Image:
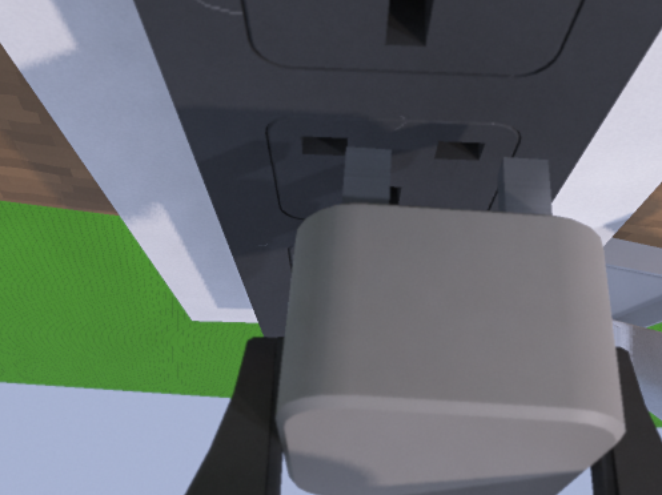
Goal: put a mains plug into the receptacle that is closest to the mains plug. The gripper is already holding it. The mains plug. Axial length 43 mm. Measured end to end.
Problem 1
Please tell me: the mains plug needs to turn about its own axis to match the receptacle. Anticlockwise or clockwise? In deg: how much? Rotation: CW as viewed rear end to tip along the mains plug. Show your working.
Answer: Across its tip, its midline runs from (345, 197) to (527, 208)
Matched to the receptacle, that would run from (345, 197) to (526, 209)
So it's rolled about 0°
Final answer: 0°
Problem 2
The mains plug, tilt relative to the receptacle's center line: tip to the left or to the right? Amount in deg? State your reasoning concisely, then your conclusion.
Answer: Tip at (436, 203)
30 mm back along its center line: (435, 378)
If it were straight, that would be at (437, 391)
The difference has a component of 3.8 px to the left
At about 7.14 px/mm, that's 3.8 / 7.14 = 0.5 mm
Its rear end leans asin(0.5 / 30) = 1° that way, so its tip points to the right
Final answer: Right, 1°
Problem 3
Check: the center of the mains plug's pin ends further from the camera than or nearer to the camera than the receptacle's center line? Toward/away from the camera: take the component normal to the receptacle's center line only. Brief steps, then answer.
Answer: Tip at (436, 203), receptacle at (388, 178)
Gap along the axis ≈ 11.0 mm
Pushed straight in, it lands at (436, 140)
Its miss has a component of 37.1 px nearer to the camera
Scale that way ≈ 3.19 px/mm
Offset = 37.1 / 3.19 = 11.6 mm
Final answer: Nearer
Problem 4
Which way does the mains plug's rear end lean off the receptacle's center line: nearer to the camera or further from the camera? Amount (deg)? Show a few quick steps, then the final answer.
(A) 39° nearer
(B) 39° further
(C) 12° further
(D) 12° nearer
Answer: If it were straight, the mains plug would be seen about 63° from end-on
It's seen about 51° from end-on
Its rear end leans 63 - 51 = 12° nearer to the camera, so its tip points further from the camera
Final answer: D
